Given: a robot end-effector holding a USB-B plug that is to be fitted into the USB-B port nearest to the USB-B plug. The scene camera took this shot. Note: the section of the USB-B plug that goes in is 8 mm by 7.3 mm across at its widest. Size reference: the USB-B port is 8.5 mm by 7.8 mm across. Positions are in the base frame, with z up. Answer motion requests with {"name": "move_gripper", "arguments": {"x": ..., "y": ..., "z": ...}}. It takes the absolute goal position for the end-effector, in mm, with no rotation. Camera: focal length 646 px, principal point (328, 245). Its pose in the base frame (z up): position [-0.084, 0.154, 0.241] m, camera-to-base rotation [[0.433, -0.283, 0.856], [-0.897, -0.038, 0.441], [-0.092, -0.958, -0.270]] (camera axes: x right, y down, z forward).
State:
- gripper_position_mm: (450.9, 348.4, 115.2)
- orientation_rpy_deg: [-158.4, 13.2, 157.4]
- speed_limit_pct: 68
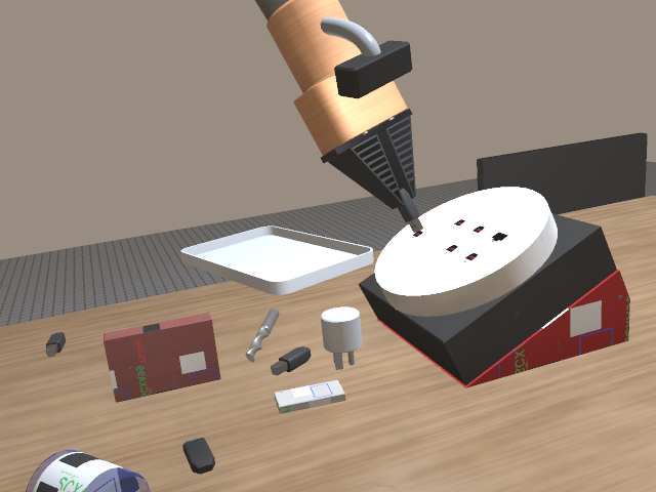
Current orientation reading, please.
[-158.4, 13.2, 157.4]
